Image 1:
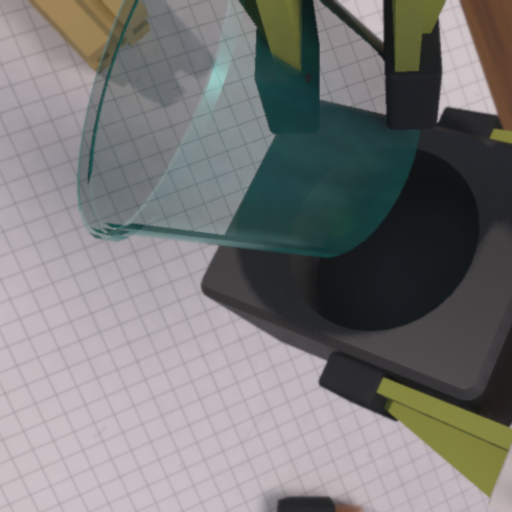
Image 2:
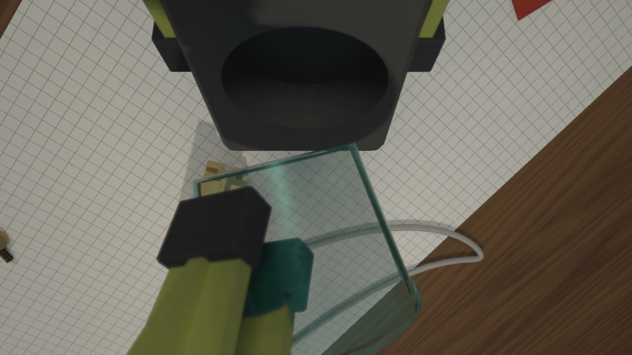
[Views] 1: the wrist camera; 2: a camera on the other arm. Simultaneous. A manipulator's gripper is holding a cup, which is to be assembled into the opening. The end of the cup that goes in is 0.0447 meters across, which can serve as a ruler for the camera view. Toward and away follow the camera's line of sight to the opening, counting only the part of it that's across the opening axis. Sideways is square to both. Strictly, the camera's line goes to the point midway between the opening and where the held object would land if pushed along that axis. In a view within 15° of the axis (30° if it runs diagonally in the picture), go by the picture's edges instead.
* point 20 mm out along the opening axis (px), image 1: (350, 196)
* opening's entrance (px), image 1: (380, 235)
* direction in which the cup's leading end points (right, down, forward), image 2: [-0.23, -0.97, -0.08]
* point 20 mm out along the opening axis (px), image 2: (304, 149)
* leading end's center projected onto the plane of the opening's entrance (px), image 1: (379, 200)
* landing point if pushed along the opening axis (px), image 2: (277, 95)
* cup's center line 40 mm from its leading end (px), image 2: (308, 299)
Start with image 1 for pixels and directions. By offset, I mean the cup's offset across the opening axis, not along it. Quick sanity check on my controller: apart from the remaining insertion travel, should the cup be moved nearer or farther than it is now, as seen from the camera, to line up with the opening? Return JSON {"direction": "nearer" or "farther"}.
{"direction": "nearer"}
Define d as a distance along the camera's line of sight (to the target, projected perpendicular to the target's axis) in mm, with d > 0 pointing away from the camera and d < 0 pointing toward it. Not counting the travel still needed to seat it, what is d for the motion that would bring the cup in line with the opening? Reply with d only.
-7.9
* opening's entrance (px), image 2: (305, 86)
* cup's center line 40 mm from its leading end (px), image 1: (169, 76)
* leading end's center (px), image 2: (274, 161)
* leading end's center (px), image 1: (347, 155)
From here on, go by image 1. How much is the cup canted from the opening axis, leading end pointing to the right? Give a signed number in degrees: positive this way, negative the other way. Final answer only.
26
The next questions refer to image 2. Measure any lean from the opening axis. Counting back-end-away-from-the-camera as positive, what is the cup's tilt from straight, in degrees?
27 degrees
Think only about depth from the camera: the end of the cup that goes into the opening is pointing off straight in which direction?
Toward the camera
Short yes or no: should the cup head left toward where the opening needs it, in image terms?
No
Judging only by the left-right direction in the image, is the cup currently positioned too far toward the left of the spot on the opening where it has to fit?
Yes
